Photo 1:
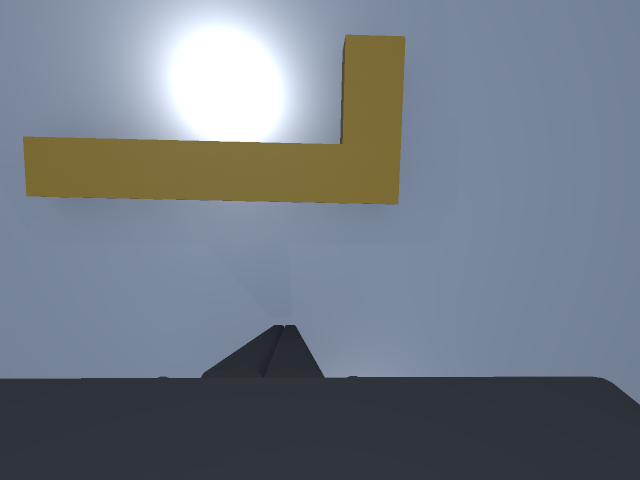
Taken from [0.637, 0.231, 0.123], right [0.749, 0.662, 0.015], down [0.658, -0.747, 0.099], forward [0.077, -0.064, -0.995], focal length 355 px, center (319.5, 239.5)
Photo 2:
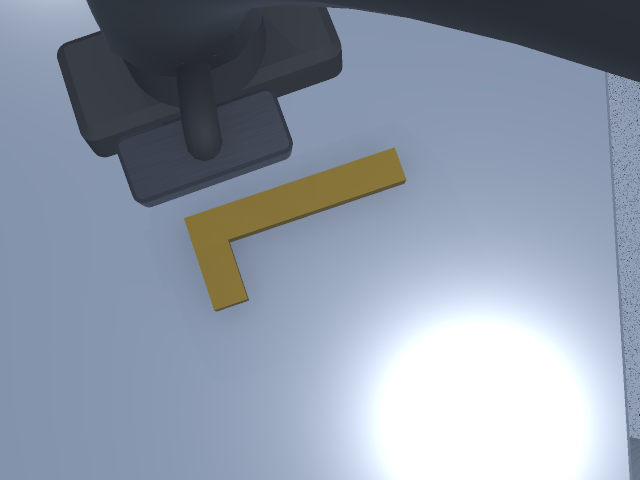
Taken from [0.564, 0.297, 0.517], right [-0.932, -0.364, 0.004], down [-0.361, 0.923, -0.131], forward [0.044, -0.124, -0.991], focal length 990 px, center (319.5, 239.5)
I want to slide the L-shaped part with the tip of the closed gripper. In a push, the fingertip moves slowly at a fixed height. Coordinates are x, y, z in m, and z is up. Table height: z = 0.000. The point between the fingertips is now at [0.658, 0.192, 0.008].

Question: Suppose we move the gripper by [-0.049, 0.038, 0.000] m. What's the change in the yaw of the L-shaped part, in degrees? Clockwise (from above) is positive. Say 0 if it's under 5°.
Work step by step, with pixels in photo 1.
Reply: The push goes from [284, 334] to [247, 151].
In photo 1, it goes mostly up.
The center of mass is at [251, 156].
The push's line passes through the center of mass.
Pushing up, through the center of mass, slides it with almost no turn.
Answer: 0

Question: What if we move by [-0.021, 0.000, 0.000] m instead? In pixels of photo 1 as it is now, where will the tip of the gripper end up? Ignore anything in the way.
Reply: [236, 293]
